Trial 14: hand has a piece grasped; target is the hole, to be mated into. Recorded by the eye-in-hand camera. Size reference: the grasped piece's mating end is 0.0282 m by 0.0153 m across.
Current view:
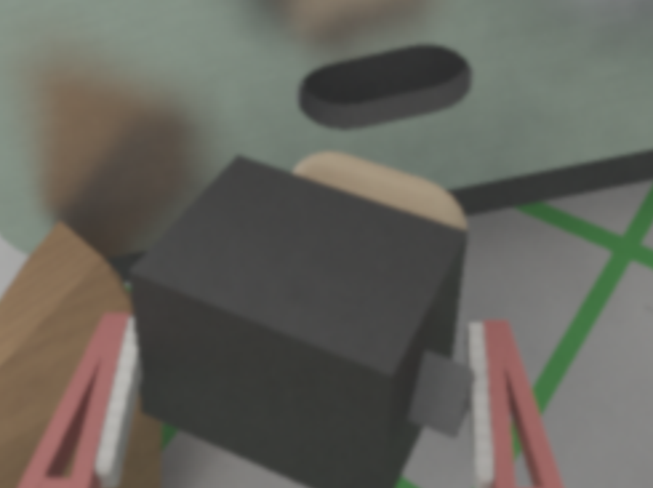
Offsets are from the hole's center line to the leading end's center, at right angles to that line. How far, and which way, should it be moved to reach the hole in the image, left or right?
1.0 mm right
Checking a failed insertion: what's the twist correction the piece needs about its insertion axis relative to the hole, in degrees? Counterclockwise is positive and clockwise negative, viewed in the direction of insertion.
17°
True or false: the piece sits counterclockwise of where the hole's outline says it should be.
False.
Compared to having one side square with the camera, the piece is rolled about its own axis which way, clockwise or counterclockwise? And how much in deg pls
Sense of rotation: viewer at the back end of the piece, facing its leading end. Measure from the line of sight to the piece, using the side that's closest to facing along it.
Counterclockwise, 23°
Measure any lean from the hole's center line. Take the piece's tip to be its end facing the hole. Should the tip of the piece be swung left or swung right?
It should be swung left.
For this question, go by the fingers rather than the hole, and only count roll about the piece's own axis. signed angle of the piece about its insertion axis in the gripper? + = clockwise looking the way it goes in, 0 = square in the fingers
+3°
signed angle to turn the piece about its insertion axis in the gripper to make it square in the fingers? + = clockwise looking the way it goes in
-3°
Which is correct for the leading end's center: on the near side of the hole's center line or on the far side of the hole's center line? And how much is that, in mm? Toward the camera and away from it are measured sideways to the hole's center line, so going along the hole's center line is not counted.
Far side, 3.8 mm
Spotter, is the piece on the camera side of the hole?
No
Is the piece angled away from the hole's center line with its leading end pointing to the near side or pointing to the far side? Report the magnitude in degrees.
Far side, 15°
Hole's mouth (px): (384, 88)
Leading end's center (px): (381, 205)
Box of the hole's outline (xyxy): [296, 44, 473, 129]
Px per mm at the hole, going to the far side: 4.3
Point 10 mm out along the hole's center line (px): (385, 136)
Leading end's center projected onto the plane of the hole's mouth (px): (378, 104)
